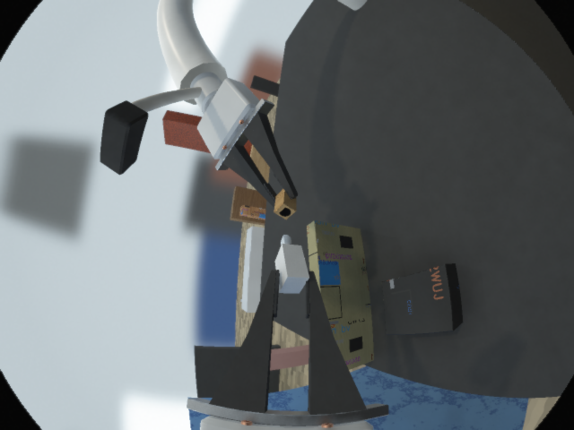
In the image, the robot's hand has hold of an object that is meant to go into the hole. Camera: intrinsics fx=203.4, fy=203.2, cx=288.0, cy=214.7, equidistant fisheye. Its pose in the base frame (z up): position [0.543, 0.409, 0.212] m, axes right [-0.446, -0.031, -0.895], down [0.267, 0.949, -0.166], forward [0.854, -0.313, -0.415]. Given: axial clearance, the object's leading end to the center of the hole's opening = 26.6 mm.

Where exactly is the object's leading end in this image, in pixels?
(284, 237)

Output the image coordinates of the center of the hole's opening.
(284, 212)

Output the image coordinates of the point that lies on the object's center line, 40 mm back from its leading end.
(293, 283)

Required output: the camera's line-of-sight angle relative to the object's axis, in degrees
46 degrees

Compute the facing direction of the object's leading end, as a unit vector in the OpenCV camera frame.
[-0.14, -0.62, 0.77]

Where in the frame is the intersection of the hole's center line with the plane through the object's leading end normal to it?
(283, 236)

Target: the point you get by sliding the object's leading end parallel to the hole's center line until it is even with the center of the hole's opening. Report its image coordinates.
(286, 213)

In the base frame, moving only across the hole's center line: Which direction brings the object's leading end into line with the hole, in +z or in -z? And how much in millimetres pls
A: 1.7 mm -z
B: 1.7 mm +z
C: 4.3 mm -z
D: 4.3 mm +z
B

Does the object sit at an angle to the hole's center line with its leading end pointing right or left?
left

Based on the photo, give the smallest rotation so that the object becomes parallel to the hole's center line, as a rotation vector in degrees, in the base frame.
[6, 5, -8]

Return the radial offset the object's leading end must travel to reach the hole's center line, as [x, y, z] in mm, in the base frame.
[-0.7, -0.8, 1.7]

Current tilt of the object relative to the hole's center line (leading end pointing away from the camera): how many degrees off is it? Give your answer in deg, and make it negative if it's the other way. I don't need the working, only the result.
5

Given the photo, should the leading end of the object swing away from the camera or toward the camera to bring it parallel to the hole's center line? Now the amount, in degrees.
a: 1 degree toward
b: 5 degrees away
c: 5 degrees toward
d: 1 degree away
c

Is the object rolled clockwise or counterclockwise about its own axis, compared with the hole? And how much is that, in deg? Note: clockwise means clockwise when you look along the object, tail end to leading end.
Unclear from this view: somewhere between 1 degree counterclockwise and 31 degrees counterclockwise. I'd look again from closer, or from another side.

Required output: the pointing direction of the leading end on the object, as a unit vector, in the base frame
[0.56, -0.83, -0.09]

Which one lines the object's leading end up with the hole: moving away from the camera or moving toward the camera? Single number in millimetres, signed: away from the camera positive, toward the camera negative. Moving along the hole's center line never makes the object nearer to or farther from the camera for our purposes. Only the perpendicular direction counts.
-1.5
